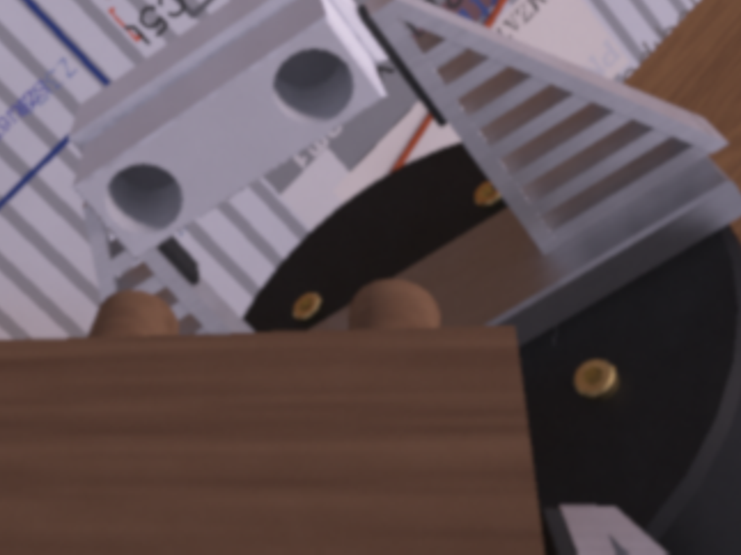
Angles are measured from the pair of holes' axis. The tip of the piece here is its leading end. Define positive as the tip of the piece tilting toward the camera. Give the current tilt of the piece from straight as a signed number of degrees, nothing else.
6
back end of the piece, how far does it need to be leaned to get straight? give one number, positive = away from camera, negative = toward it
-6°
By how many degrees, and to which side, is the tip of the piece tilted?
10° to the right
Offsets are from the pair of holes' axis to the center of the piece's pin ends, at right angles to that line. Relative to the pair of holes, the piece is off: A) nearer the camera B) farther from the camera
B
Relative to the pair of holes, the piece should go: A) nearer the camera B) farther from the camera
A
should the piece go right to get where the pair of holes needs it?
no
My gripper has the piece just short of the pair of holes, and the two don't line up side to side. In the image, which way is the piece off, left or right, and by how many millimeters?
Right, 2.6 mm
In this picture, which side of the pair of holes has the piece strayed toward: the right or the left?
It has strayed toward the right.
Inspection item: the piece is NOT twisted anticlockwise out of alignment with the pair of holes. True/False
True
